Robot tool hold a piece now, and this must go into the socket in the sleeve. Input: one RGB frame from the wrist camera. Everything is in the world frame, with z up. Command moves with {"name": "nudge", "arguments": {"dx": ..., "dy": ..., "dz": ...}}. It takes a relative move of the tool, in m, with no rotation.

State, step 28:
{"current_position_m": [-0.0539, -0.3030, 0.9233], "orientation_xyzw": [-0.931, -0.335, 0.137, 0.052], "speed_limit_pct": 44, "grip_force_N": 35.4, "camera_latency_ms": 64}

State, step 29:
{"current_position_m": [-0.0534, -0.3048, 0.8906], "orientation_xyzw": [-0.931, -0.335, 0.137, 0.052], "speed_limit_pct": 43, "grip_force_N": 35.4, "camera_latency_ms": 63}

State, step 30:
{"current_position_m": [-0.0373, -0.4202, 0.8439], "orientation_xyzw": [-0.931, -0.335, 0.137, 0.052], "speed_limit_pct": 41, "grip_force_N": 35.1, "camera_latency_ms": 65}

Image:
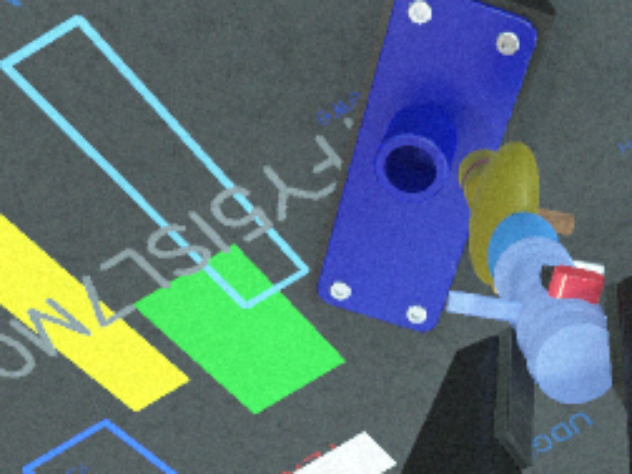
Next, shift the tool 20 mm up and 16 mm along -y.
{"name": "nudge", "arguments": {"dx": 0.0000, "dy": -0.0160, "dz": 0.0200}}

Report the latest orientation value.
[-0.931, -0.335, 0.137, 0.052]
